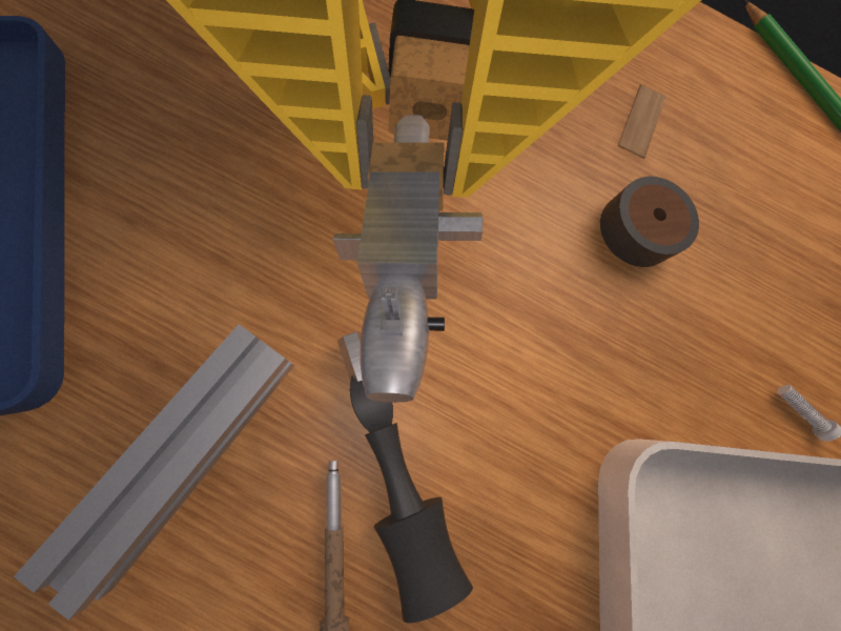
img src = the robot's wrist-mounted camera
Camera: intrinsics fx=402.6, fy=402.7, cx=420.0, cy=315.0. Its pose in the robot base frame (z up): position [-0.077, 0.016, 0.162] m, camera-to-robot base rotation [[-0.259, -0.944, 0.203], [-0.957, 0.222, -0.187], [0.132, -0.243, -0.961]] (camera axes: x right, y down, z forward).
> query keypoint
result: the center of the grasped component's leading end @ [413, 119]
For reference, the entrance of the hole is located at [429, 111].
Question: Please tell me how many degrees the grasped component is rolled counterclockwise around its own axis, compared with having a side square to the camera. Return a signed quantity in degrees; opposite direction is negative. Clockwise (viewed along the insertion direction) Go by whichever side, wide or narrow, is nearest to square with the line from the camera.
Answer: 8
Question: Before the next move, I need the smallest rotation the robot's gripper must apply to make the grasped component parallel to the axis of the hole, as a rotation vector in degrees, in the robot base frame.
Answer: [-1, -2, 0]
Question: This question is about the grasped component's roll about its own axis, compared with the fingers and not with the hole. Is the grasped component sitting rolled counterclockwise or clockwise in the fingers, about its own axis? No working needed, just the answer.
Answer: Counterclockwise
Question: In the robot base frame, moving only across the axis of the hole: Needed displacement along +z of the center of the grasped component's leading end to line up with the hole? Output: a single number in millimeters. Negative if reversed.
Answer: 0
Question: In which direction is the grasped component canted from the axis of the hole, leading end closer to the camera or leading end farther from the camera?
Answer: Farther
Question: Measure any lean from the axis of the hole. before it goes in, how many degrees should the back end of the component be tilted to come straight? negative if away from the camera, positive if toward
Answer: -2°
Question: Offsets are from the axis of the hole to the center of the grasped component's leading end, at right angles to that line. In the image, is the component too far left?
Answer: Yes
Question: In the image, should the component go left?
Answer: No
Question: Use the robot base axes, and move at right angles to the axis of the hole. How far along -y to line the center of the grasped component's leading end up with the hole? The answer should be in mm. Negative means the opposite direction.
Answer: 4
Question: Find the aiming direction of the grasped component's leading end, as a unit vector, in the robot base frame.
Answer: [0.92, -0.33, -0.24]
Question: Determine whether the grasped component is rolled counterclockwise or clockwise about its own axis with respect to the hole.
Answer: Counterclockwise
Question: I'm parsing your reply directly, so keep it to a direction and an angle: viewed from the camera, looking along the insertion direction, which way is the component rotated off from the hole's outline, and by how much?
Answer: counterclockwise 9°
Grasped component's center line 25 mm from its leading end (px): [407, 189]
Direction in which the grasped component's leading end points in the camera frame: [0.05, -0.88, 0.47]
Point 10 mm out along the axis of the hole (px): [428, 137]
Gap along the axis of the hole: 4 mm
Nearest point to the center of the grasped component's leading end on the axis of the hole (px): [429, 121]
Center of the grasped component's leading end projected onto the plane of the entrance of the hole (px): [413, 109]
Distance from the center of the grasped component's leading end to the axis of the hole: 4 mm
